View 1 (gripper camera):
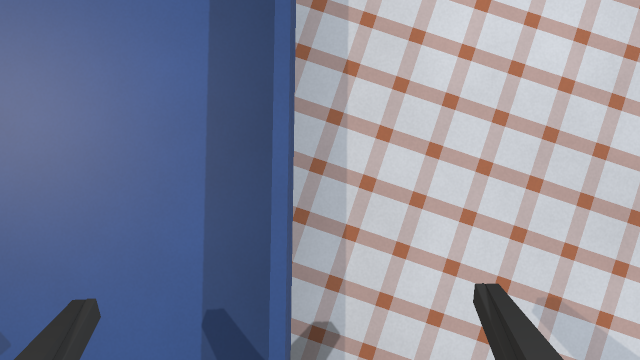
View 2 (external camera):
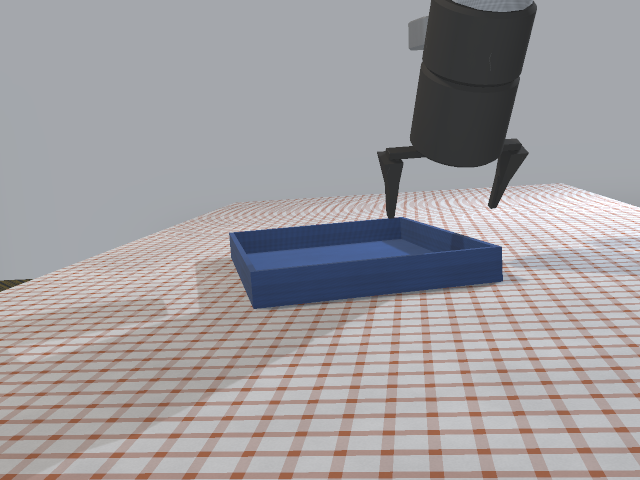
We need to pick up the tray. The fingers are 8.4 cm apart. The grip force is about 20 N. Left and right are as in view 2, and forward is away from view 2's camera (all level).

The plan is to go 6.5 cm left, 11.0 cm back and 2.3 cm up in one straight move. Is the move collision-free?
Yes.
